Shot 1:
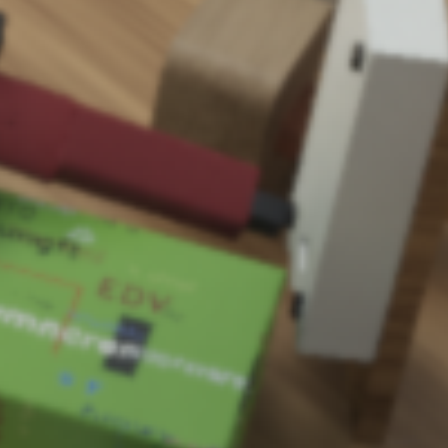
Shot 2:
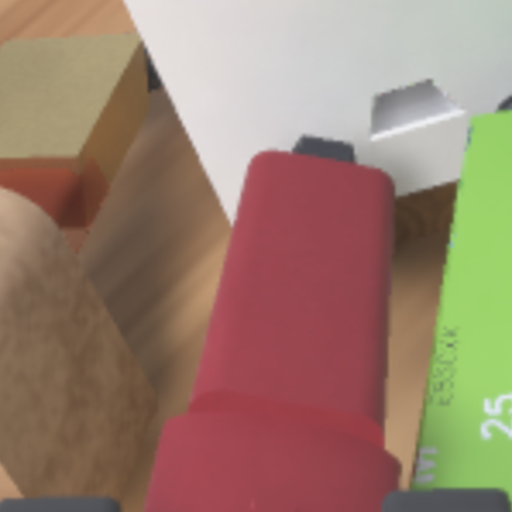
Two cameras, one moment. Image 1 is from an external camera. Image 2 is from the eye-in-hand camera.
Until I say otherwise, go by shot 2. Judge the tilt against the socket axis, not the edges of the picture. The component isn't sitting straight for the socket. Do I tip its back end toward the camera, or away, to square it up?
Away

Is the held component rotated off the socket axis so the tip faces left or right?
Right

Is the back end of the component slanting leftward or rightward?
It slants leftward.

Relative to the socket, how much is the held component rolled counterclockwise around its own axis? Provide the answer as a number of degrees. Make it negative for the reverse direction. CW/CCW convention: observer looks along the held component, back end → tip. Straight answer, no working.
-27

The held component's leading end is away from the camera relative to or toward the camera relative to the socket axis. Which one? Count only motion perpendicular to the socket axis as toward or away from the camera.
Away

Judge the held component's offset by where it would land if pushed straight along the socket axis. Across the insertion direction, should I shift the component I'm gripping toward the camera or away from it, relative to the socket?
I should shift it toward the camera.

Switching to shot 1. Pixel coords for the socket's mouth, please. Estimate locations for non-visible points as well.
(303, 250)

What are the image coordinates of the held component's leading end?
(284, 217)

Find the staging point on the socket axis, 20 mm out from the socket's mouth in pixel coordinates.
(188, 236)

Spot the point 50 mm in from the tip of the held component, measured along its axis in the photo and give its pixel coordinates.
(13, 124)

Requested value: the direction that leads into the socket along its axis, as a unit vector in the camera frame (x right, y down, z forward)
[0.99, 0.12, 0.04]

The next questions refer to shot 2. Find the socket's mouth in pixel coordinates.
(409, 107)

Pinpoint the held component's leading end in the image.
(323, 155)

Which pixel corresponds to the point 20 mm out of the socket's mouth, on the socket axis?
(435, 256)

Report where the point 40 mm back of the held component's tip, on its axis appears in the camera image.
(283, 437)

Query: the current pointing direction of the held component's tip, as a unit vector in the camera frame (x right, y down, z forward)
[0.11, -0.58, 0.81]

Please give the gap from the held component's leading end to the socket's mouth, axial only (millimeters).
3.0 mm

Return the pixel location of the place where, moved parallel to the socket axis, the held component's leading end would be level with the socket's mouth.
(321, 134)

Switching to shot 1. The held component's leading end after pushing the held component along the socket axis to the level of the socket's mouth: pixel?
(300, 219)

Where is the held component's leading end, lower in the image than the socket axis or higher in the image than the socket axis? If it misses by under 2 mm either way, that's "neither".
Higher

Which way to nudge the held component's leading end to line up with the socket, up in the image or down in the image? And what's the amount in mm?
Down, 5.3 mm
